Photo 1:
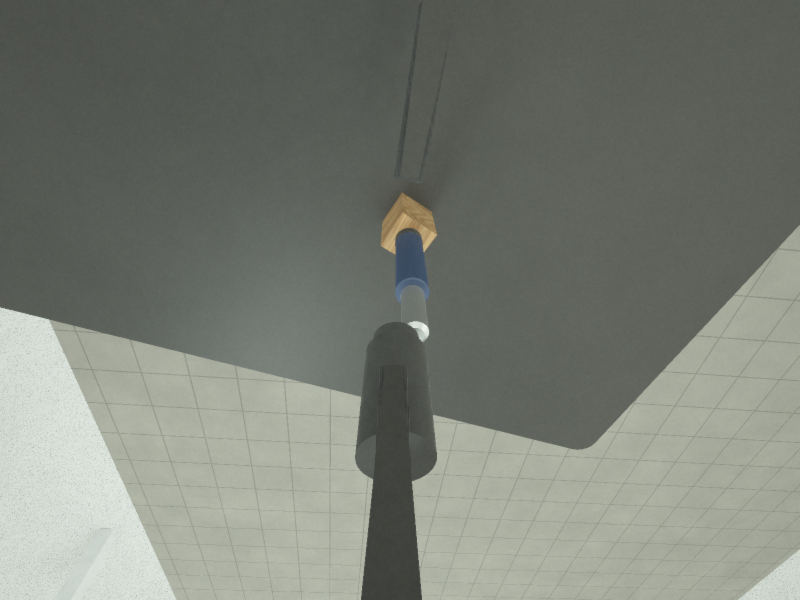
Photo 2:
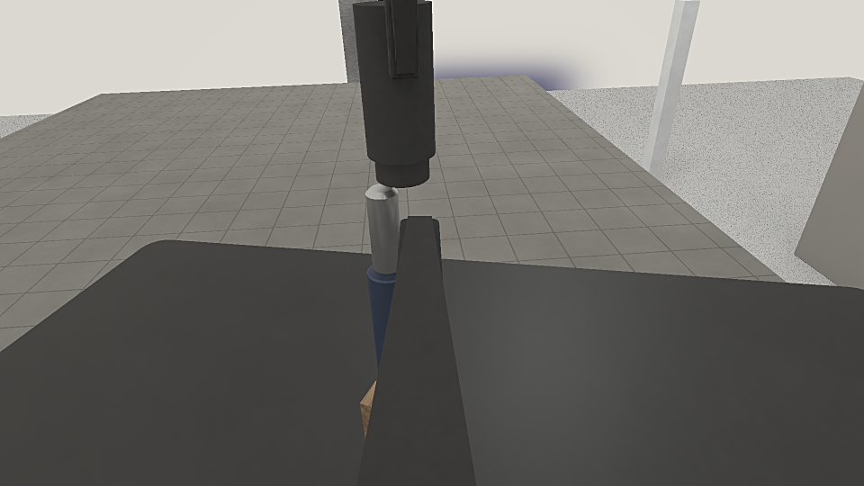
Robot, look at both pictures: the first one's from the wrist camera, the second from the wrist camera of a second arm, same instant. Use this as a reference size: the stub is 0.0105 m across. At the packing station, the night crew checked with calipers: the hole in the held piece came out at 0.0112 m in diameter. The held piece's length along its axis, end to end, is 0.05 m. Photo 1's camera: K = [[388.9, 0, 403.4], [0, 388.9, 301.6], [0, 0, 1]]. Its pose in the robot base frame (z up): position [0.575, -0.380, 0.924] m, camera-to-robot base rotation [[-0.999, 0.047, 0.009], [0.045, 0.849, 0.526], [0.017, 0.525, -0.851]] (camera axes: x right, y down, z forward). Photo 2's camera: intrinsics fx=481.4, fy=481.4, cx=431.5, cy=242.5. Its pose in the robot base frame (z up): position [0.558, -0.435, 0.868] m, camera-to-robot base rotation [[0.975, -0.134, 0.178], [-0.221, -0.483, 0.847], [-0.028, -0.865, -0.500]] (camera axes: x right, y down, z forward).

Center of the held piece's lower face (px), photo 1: x=396, y=340
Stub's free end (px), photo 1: x=415, y=335
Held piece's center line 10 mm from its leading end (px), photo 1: x=396, y=358
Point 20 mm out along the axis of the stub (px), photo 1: x=418, y=371
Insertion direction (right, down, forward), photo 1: [-0.02, -0.53, 0.85]
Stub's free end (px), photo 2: x=381, y=187
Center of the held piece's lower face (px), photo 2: x=403, y=177
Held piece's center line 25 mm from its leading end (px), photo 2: x=398, y=98
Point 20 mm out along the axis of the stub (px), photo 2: x=375, y=126
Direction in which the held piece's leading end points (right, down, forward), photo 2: [0.03, 0.87, 0.50]
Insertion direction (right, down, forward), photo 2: [0.03, 0.87, 0.50]
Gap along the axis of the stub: 0.27 cm
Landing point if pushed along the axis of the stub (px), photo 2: x=403, y=185
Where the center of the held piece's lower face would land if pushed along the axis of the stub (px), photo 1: x=396, y=336
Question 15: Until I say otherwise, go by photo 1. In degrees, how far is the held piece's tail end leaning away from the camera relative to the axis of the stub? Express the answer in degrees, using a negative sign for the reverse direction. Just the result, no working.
0
